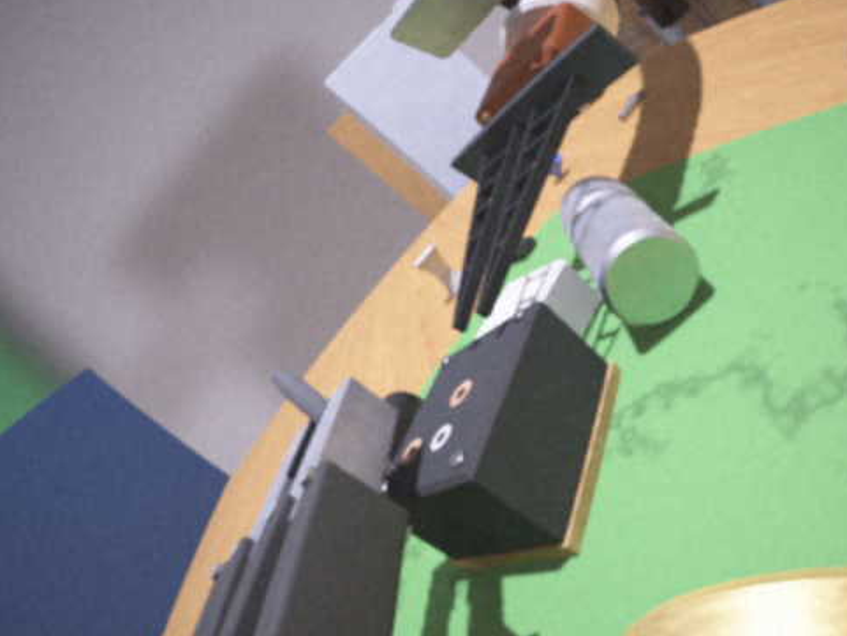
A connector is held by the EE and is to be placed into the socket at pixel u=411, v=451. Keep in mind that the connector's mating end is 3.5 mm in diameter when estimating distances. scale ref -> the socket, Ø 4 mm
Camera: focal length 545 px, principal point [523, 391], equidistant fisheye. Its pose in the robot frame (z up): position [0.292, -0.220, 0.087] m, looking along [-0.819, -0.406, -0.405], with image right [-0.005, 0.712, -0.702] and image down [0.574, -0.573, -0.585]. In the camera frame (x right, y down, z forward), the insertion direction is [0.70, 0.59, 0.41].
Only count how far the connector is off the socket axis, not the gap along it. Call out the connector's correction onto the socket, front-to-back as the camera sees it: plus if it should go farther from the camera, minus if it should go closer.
+3 mm

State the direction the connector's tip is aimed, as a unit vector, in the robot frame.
[0.26, 0.14, -0.95]

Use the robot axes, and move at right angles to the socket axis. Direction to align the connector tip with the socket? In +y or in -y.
+y

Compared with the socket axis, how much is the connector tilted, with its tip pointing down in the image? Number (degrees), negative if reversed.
3.9

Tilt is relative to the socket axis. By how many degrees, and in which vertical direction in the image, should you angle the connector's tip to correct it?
3.9° up

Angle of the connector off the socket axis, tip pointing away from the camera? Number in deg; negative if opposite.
-17.0

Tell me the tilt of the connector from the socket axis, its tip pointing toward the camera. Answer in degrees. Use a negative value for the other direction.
17.0

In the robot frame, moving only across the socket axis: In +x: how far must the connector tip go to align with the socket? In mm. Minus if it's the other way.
-7

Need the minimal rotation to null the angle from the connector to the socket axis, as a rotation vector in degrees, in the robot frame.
[-8, 15, 0]
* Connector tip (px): [394, 471]
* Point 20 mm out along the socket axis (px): [355, 411]
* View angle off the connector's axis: 88.9°
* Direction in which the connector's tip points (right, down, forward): [0.77, 0.63, 0.11]
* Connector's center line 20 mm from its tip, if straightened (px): [336, 431]
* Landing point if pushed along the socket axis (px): [399, 474]
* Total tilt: 17.4°
